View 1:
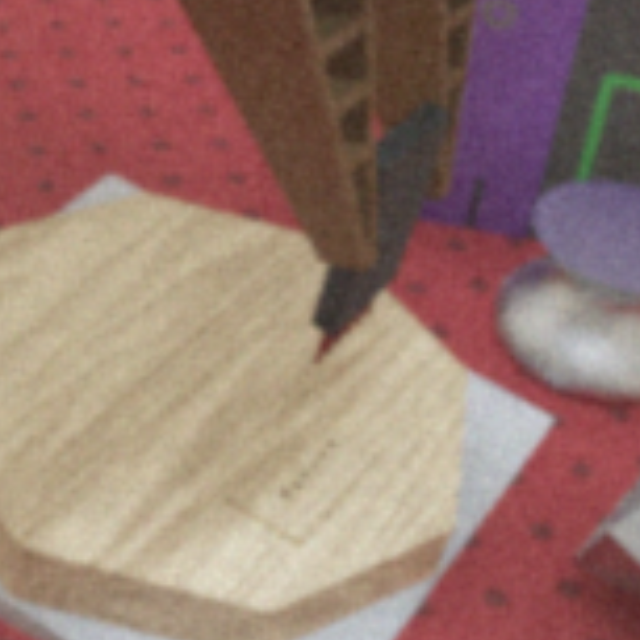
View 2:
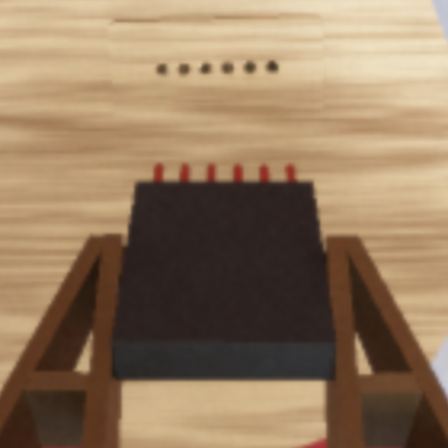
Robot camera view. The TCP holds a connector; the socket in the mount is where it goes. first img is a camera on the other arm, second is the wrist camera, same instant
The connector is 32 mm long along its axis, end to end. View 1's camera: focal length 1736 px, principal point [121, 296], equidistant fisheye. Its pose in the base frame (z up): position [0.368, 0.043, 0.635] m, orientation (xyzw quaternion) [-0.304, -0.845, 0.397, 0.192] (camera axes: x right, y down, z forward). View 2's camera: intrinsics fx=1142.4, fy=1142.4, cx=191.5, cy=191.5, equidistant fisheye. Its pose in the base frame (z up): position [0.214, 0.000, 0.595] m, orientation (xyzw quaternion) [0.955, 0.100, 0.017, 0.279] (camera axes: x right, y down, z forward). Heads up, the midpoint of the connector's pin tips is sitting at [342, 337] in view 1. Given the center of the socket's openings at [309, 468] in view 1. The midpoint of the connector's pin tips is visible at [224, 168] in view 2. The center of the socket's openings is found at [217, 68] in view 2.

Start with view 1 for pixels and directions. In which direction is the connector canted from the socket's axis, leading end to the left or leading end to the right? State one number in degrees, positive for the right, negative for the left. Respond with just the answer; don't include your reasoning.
0
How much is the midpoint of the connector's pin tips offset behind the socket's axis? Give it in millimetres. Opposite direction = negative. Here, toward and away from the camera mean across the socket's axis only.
-1
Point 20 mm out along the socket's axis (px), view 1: [345, 361]
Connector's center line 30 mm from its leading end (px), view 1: [403, 146]
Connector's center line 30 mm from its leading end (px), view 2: [223, 346]
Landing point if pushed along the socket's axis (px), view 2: [224, 77]
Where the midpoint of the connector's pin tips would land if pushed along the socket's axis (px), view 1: [299, 467]
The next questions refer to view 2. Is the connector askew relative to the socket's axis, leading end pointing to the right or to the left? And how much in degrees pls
0°
